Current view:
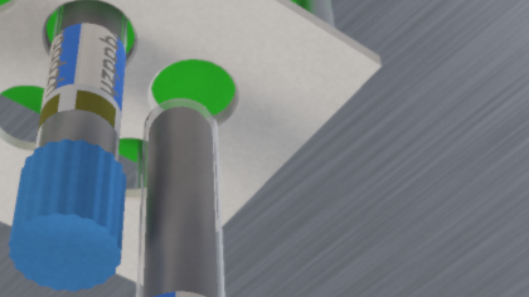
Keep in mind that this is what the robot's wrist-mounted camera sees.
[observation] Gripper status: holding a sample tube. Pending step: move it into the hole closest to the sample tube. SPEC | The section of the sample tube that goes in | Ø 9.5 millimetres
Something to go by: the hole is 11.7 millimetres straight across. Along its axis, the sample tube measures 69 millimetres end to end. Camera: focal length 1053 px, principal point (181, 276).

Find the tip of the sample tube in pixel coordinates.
(180, 126)

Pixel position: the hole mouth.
(193, 96)

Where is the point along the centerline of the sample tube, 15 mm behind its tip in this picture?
(180, 203)

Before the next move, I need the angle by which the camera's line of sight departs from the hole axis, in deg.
38

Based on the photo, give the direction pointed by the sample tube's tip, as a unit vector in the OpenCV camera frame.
[0.00, -0.71, 0.71]

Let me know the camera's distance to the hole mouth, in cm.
14.6 cm

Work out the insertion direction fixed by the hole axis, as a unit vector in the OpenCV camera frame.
[0.01, -0.74, 0.68]

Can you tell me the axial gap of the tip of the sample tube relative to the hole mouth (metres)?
0.0099

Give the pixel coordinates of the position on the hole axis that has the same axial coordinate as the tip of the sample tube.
(193, 143)

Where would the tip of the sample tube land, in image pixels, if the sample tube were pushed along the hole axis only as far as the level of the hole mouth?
(181, 79)

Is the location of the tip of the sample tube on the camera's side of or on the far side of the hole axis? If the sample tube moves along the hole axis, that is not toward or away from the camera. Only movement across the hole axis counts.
Camera's side

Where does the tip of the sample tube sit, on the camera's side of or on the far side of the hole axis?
Camera's side

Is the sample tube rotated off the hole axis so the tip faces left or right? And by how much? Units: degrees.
1° left

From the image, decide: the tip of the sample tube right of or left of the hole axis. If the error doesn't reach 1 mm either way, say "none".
Left

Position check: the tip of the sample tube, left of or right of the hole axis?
Left

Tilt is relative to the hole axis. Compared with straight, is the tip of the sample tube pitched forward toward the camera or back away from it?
The tip is pitched back away from the camera.
